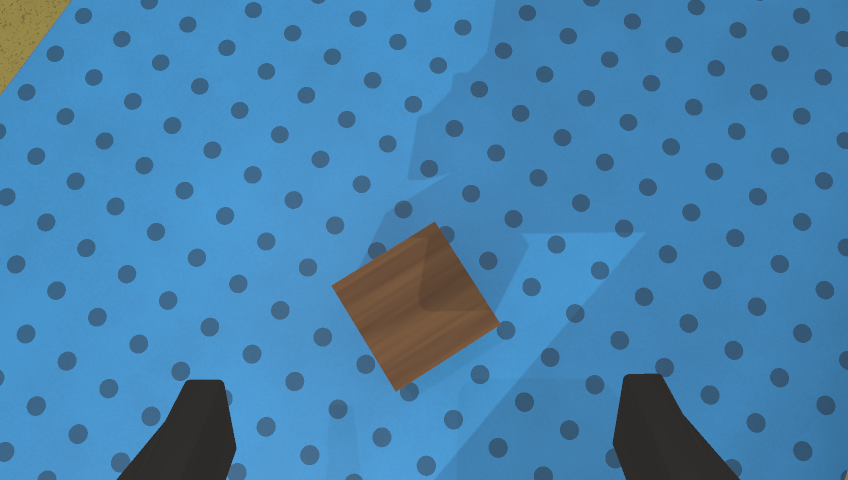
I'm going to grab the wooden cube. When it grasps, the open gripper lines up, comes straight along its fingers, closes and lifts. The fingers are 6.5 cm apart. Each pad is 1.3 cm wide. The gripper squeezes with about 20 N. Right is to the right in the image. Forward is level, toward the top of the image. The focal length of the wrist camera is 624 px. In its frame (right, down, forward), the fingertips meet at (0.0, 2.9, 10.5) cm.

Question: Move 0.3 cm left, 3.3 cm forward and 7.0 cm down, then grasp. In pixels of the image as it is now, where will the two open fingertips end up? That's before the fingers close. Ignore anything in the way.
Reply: (301, 264) and (527, 261)

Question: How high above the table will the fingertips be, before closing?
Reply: 2.2 cm

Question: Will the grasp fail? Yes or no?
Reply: No

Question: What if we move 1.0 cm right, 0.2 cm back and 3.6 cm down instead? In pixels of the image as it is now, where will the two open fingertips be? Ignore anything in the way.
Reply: (322, 404) and (610, 401)

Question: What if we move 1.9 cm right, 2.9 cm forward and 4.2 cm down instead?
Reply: (368, 268) and (636, 265)

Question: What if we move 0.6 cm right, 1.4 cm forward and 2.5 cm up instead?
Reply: (226, 332) and (720, 325)

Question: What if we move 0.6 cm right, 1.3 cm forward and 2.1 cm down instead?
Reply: (294, 338) and (611, 334)

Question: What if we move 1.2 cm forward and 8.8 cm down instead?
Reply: (319, 339) and (528, 336)

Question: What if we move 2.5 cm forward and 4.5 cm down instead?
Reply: (293, 286) and (557, 283)
